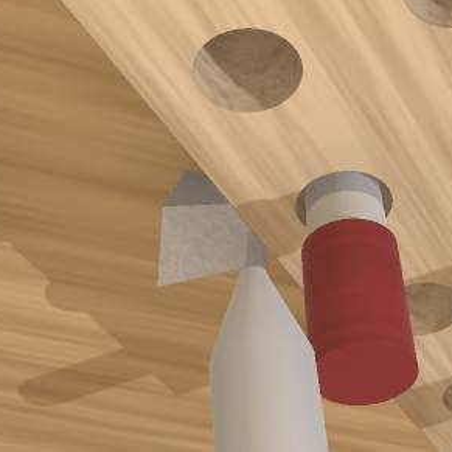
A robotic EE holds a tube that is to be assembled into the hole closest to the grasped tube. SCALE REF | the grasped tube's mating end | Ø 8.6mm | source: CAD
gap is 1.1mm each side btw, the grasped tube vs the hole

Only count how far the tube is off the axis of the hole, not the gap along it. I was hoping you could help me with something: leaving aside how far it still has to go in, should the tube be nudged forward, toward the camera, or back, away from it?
forward
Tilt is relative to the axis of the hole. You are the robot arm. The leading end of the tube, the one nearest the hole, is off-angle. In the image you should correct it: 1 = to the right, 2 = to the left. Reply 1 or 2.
1
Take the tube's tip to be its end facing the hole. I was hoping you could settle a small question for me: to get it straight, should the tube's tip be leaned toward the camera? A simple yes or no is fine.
No
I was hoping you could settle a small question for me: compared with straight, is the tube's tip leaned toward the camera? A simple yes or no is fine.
Yes
